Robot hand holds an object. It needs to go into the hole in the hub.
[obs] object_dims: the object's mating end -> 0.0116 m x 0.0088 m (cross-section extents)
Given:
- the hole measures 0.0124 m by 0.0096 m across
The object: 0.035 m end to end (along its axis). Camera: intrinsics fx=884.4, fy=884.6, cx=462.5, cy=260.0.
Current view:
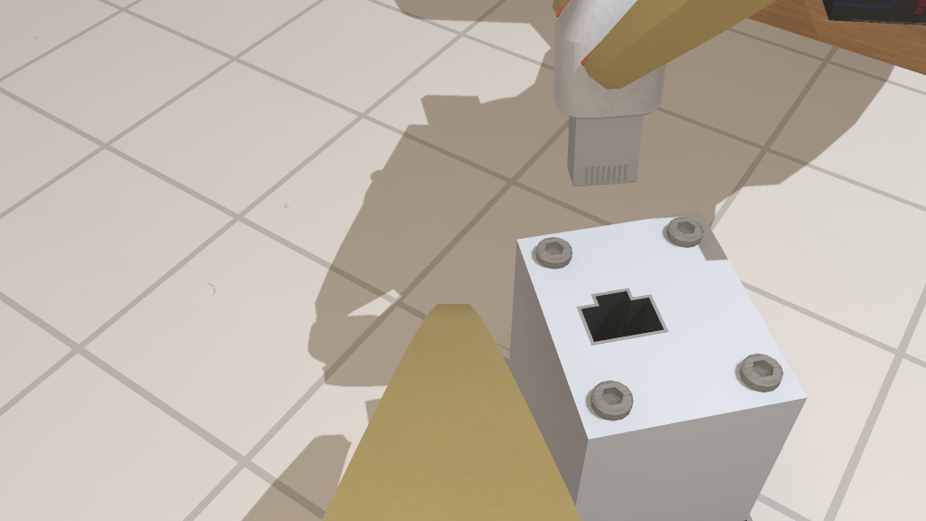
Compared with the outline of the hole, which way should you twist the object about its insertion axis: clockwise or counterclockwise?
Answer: Twist it counterclockwise.
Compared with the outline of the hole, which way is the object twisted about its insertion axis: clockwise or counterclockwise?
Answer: It's twisted clockwise.
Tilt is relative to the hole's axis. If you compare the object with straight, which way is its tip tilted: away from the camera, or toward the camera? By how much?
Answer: Toward the camera, 9 degrees
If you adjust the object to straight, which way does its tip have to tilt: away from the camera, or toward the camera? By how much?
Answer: Away from the camera, 9 degrees
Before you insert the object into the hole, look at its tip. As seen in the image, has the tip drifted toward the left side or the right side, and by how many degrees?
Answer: The right side, 4 degrees
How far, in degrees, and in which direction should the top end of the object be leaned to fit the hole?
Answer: 4° to the right
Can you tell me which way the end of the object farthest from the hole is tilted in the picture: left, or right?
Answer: Left
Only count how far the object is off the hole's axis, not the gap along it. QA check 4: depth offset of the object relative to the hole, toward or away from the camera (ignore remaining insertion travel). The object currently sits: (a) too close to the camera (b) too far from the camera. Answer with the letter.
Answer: b
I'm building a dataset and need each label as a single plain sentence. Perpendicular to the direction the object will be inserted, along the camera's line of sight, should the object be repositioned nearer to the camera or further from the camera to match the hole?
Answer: It should be repositioned nearer to the camera.
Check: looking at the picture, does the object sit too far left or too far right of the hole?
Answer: Too far left
